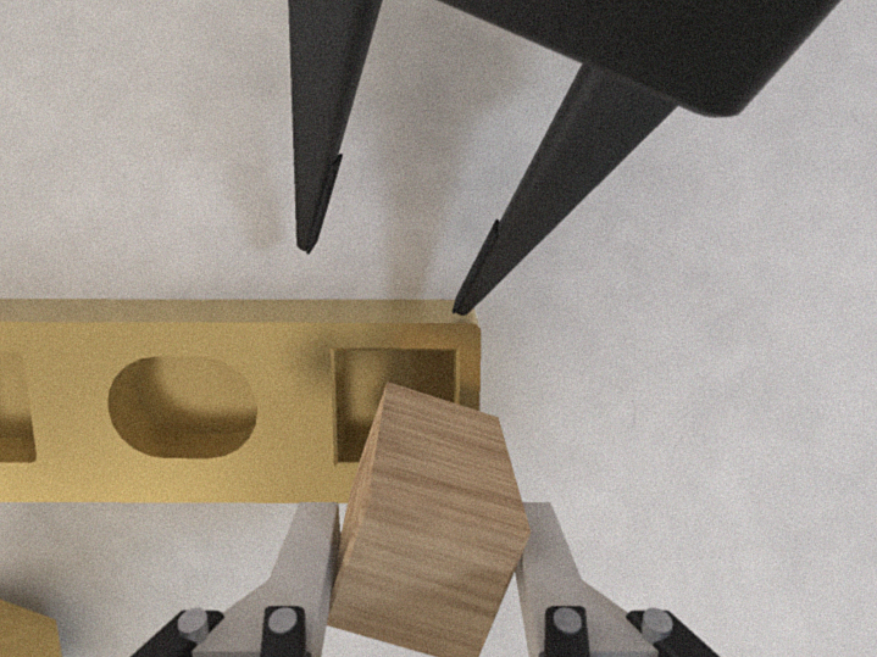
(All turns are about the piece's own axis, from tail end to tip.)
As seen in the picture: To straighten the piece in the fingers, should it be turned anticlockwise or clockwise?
Anticlockwise

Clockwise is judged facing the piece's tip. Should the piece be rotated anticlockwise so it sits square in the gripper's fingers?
No
